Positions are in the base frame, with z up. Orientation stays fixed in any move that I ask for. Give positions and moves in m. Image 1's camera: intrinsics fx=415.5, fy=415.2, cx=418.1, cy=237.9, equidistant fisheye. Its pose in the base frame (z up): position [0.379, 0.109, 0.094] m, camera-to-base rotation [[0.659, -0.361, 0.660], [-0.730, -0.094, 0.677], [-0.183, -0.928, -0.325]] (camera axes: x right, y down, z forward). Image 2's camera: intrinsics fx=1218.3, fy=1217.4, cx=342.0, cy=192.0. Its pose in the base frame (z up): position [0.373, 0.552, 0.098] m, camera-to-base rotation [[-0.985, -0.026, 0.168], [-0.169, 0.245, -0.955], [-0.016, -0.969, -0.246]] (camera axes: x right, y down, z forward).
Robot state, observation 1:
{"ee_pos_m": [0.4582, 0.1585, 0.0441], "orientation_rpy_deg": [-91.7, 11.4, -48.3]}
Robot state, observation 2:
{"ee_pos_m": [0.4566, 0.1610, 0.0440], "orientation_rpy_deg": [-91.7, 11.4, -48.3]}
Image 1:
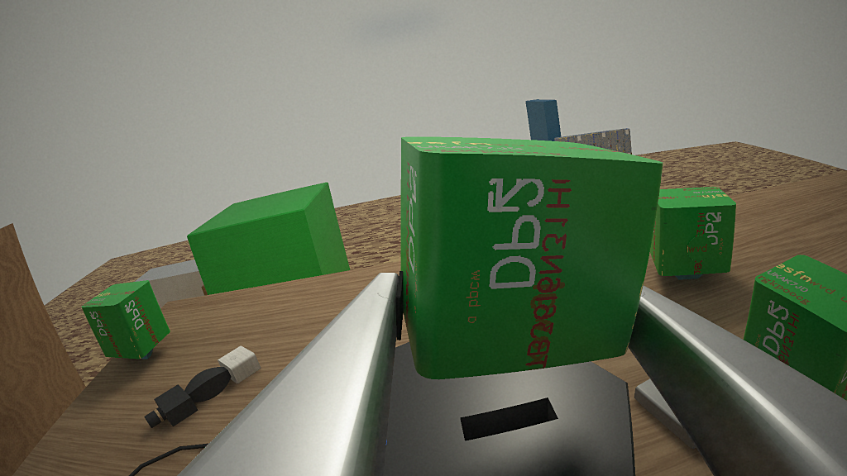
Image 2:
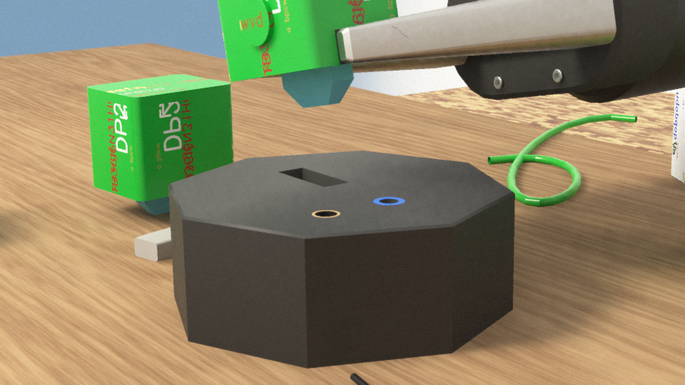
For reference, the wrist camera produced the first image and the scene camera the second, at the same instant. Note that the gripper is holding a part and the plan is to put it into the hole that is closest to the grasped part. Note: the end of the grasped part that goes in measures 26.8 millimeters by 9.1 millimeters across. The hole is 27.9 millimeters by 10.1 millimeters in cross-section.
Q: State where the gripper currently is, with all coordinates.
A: [0.4566, 0.1610, 0.0440]
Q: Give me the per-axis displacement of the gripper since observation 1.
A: [-0.0016, 0.0025, -0.0001]
